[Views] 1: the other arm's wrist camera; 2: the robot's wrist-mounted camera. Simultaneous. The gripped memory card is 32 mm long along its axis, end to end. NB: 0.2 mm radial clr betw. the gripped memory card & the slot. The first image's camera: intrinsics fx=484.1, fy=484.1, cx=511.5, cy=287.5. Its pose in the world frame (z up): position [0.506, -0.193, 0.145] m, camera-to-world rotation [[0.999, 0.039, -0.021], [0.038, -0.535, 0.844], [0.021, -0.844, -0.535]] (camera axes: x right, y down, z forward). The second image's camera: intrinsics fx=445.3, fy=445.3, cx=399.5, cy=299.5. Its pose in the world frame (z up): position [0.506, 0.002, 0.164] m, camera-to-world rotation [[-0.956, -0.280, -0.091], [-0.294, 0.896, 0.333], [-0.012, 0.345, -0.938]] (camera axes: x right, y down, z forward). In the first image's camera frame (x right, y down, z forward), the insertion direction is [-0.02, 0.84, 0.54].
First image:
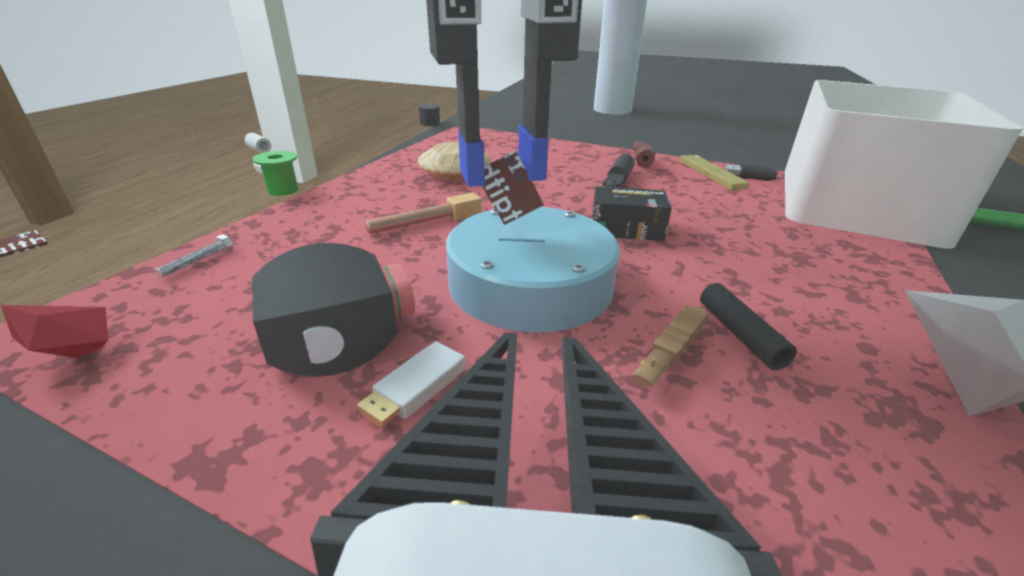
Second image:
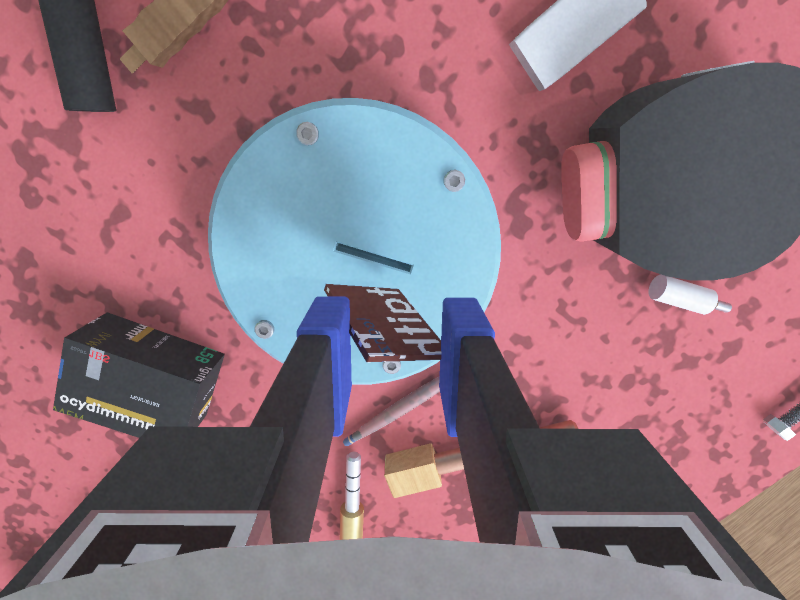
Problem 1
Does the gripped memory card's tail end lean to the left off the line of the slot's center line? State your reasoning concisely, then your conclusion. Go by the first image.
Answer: Leading end at (524, 215)
30 mm back along its center line: (496, 164)
If it were straight, that would be at (526, 159)
The difference has a component of 29.5 px to the left
At about 1.98 px/mm, that's 29.5 / 1.98 = 14.9 mm
Its tail end leans asin(14.9 / 30) = 30° that way, so its leading end points to the right
Final answer: Yes

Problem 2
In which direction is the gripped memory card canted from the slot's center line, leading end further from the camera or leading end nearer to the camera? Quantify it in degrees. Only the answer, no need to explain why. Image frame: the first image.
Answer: 8° nearer

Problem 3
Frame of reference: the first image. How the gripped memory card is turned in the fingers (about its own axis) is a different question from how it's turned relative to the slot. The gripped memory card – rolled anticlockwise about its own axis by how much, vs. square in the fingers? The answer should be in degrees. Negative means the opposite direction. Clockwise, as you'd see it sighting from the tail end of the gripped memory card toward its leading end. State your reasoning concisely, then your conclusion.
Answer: Across its leading end, its midline runs from (504, 224) to (544, 205)
Square in the fingers, that would run from (504, 226) to (543, 203)
So it's rolled about 20° clockwise
Final answer: -20

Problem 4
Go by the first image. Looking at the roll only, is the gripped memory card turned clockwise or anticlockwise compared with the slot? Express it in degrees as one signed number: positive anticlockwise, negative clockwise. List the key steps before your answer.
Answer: Across its leading end, its midline runs from (504, 224) to (544, 205)
Matched to the slot, that would run from (504, 224) to (544, 205)
So it's rolled about 0°
Final answer: 0

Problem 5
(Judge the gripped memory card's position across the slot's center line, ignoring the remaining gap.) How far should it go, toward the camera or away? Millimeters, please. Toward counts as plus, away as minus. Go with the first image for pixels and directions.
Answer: +6.9 mm

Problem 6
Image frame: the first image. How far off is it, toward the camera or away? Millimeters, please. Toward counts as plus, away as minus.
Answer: -6.9 mm

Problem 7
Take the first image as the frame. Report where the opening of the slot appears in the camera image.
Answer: (522, 240)

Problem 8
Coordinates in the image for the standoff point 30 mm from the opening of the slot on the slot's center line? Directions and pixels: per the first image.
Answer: (523, 186)

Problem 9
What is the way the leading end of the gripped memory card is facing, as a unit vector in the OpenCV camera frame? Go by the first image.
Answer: [0.47, 0.81, 0.35]

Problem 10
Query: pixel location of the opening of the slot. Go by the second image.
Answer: (373, 257)

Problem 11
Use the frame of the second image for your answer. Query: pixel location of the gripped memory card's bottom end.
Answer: (362, 289)

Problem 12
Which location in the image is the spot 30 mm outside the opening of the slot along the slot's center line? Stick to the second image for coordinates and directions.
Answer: (365, 288)

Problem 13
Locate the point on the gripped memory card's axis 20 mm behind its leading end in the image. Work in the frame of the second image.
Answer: (391, 328)

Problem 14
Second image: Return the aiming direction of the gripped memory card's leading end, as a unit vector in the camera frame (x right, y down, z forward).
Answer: [-0.43, -0.54, 0.72]

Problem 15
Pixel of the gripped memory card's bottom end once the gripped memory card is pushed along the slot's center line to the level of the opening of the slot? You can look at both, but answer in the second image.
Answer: (365, 277)

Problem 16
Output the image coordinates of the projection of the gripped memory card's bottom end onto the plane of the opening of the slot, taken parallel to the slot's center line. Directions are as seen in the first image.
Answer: (523, 234)
